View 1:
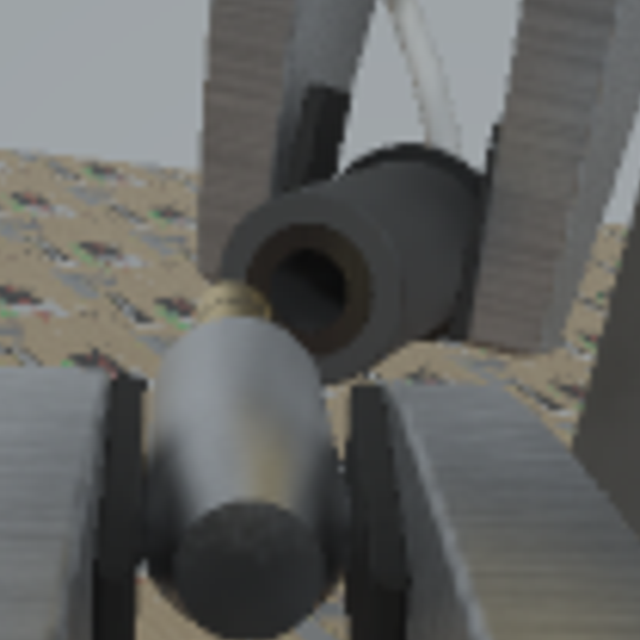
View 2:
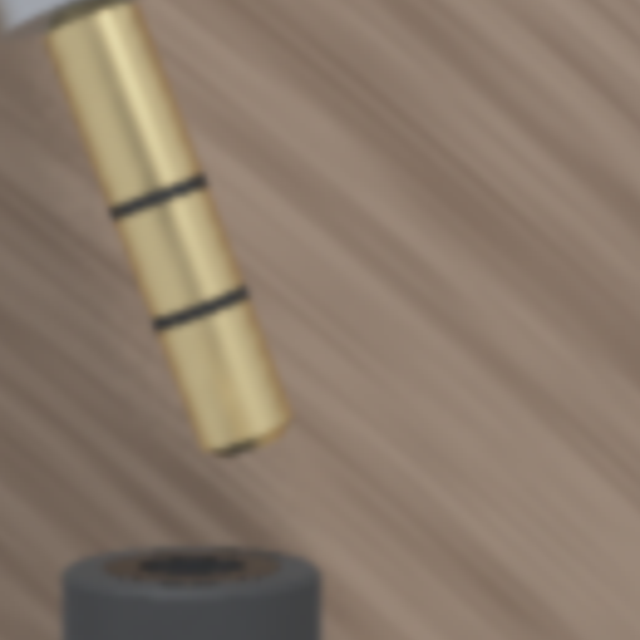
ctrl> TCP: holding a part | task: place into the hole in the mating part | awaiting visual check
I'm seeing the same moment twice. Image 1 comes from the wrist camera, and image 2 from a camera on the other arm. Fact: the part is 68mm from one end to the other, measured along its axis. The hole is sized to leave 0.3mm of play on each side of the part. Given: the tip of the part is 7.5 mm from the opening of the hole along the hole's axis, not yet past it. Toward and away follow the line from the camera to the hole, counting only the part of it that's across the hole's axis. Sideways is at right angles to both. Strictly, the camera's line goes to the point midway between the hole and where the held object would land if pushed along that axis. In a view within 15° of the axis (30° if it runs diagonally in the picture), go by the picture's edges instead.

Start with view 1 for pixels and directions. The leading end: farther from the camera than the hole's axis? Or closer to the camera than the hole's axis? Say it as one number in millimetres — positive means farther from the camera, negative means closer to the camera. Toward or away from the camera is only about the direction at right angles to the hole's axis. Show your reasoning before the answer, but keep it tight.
View 1: leading end at (231, 318), hole at (308, 290)
View 2: leading end at (251, 445), hole at (191, 566)
Let g be the gap along the axis, d the offset away from view 1's camera, and s the offset downward in view 1
s ≈ -0.6 mm
In view 1 it looks 6.7 mm out along the axis: 0.34 g + 0.94 d = 6.7
In view 2 it looks 7.8 mm out along the axis: 0.98 g + 0.11 d + 0.14 s = 7.8
Solving: g = 7.6 mm, d = 4.4 mm
Answer: 4.4

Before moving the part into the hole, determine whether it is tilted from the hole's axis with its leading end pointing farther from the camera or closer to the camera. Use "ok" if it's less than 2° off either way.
Farther

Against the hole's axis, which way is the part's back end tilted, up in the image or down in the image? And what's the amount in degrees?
Down, 10°
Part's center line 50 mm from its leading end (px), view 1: (242, 478)
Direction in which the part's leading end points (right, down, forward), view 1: [-0.09, -0.26, 0.96]
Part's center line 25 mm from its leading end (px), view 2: (113, 80)
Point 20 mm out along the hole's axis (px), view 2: (192, 250)
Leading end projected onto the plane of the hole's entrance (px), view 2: (251, 560)
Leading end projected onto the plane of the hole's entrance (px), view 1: (261, 304)

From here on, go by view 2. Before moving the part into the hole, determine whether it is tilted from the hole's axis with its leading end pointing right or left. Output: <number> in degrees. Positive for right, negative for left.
20

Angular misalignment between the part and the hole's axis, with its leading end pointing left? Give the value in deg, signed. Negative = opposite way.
-20

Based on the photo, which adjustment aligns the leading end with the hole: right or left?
Left

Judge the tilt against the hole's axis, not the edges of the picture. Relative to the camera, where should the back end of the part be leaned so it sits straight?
Away from the camera

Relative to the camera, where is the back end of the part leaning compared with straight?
Toward the camera
